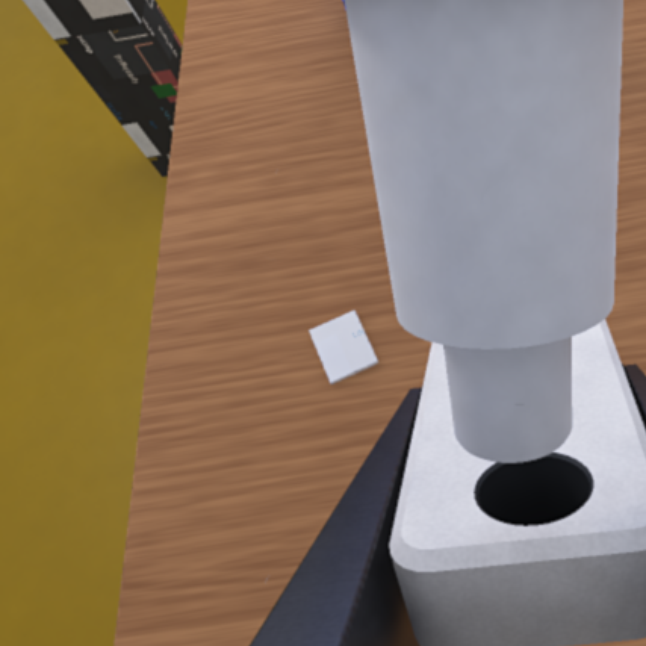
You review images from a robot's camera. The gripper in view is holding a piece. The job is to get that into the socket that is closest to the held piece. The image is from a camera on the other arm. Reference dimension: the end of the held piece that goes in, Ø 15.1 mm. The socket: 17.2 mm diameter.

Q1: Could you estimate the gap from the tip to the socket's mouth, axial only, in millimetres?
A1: 15.6 mm

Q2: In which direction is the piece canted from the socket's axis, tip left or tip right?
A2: left

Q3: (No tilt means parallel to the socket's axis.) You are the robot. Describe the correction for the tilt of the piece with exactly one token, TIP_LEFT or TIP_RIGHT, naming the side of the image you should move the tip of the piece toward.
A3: TIP_RIGHT

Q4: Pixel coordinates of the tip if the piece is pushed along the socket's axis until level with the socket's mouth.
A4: [525, 522]

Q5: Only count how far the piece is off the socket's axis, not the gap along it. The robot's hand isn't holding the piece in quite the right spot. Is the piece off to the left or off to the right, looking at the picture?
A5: It's off to the left.

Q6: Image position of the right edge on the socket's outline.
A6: [589, 478]

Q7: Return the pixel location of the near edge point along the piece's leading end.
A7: [517, 462]

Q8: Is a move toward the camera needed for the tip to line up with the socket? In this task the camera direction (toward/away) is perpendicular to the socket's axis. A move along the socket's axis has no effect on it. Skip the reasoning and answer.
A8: no

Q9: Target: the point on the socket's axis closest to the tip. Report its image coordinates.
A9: [522, 397]

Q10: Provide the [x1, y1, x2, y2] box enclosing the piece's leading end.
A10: [457, 402, 569, 462]

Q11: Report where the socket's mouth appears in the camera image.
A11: [533, 485]

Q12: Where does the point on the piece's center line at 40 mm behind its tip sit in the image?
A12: [489, 73]

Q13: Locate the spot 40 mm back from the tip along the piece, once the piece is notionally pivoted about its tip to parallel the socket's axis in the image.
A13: [465, 76]

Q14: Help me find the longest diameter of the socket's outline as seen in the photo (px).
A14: 112 px

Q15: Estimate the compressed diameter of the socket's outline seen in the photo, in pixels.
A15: 69 px

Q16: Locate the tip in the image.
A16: [513, 430]
